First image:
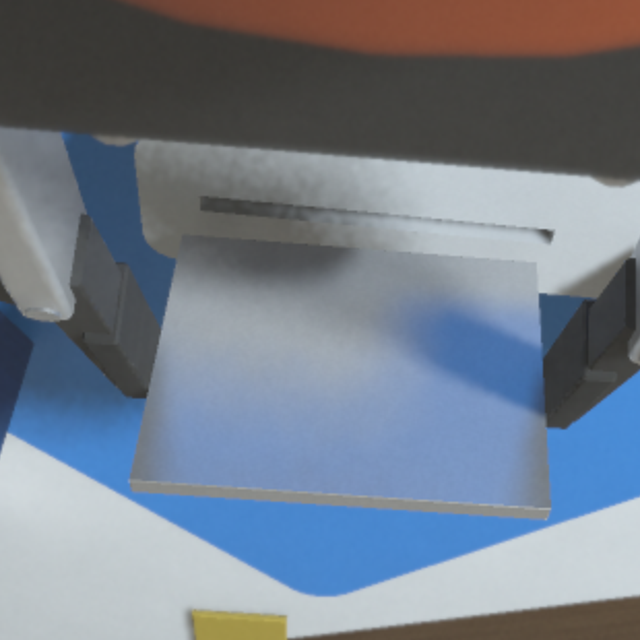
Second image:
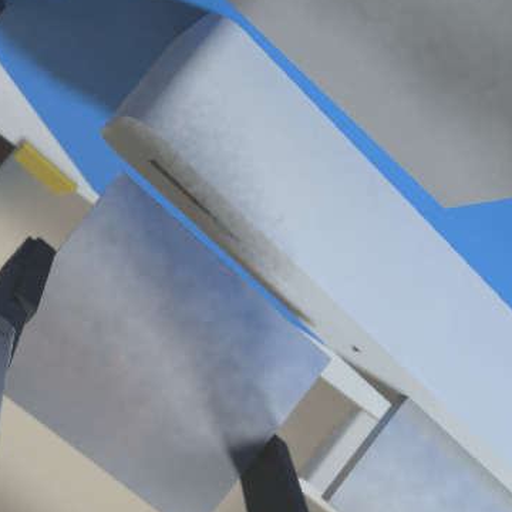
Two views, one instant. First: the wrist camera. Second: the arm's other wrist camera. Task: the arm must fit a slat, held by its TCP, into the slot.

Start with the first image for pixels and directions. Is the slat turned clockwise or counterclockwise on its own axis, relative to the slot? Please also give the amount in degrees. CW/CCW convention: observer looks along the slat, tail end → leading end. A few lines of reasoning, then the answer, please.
Across its leading end, its midline runs from [183, 239] to [534, 267]
Matched to the slot, that would run from [183, 237] to [534, 270]
So it's rolled about 1° counterclockwise
Final answer: counterclockwise, 1°

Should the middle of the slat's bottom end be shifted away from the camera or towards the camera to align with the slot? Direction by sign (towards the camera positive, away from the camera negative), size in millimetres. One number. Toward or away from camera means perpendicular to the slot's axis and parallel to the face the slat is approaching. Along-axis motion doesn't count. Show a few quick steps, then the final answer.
The first image: leading end at [360, 254], slot at [378, 220]
The second image: leading end at [230, 269], slot at [259, 261]
Let g be the gap along the axis, d the offset away from the first image's camera, and s the offset to the right in the first image
s ≈ -3.0 mm
In the first image it looks 6.7 mm out along the axis: 0.71 g + 0.7 d + 0.01 s = 6.7
In the second image it looks 5.8 mm out along the axis: 0.97 g + 0.23 d + 0.08 s = 5.8
Solving: g = 5.2 mm, d = 4.3 mm
Final answer: +4.3

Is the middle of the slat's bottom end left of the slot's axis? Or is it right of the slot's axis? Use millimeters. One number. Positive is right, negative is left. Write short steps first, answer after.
Leading end at [360, 254], slot at [378, 220]
Gap along the axis ≈ 5.2 mm
Pushed straight in, it lands at [362, 234]
Its miss has a component of 15.4 px left
Scale that way ≈ 5.09 px/mm
Offset = 15.4 / 5.09 = 3.0 mm
Final answer: -3.0
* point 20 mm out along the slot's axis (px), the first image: [373, 298]
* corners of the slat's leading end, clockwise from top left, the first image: [182, 233], [536, 261], [533, 274], [183, 246]
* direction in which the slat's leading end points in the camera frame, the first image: [0.03, -0.78, 0.63]
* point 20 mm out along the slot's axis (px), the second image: [206, 328]
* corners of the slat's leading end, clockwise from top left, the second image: [119, 172], [123, 171], [332, 359], [324, 357]
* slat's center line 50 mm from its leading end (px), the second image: [97, 436]
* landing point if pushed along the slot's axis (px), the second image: [243, 252]
